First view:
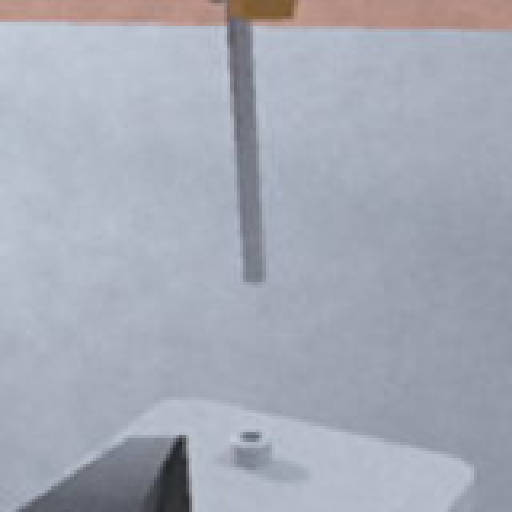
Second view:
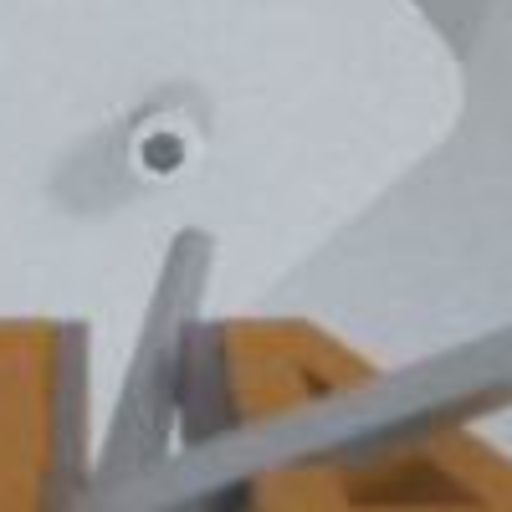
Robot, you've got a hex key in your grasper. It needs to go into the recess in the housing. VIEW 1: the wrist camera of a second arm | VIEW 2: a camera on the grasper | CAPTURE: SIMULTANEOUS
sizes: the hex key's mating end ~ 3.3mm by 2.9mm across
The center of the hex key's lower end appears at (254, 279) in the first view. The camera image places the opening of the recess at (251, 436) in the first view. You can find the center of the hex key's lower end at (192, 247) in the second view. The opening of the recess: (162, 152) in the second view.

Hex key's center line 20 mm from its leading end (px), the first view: (246, 148)
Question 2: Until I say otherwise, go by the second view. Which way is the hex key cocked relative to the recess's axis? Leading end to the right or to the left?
Right
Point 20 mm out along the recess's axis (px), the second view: (169, 215)
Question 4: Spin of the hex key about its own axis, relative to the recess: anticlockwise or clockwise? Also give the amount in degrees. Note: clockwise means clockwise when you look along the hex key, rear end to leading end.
Hard to tell from this view: somewhere between 23.0 degrees clockwise and 7.0 degrees anticlockwise. A closer look or another angle would help.
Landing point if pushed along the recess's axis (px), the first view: (254, 431)
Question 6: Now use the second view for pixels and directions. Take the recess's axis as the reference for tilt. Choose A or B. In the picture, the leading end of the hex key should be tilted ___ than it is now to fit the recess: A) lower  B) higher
B
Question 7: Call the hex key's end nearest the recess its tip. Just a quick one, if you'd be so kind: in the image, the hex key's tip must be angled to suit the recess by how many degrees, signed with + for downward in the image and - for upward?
-5.6°
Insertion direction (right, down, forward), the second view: [0.00, -0.25, 0.97]
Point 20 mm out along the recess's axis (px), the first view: (251, 314)
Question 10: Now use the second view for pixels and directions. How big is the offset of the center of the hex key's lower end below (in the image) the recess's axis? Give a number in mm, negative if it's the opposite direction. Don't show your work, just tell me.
1
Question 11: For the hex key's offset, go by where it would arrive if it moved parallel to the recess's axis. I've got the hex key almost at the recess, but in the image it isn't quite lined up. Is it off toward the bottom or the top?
bottom
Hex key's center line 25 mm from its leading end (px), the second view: (172, 318)
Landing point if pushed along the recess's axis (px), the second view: (181, 165)
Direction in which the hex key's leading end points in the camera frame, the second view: [0.09, -0.16, 0.98]
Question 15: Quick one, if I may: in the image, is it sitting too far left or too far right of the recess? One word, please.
right
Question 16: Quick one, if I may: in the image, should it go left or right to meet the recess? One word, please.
left
